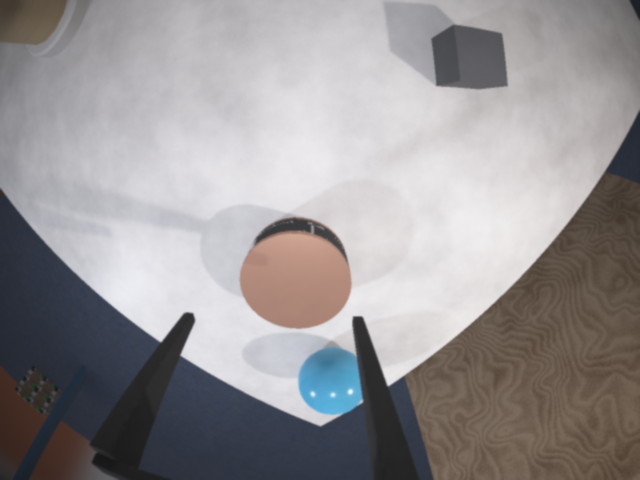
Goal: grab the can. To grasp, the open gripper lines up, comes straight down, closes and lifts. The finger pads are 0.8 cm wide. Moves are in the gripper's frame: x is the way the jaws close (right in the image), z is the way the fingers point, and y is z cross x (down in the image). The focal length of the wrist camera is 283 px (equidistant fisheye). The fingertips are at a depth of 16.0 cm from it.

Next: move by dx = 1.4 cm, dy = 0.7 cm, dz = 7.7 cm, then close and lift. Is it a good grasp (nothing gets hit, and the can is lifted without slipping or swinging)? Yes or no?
Yes

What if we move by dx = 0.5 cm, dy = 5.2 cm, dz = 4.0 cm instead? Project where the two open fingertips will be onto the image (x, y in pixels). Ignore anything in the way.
(230, 336) and (348, 338)

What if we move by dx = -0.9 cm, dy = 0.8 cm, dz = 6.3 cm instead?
(213, 276) and (330, 277)
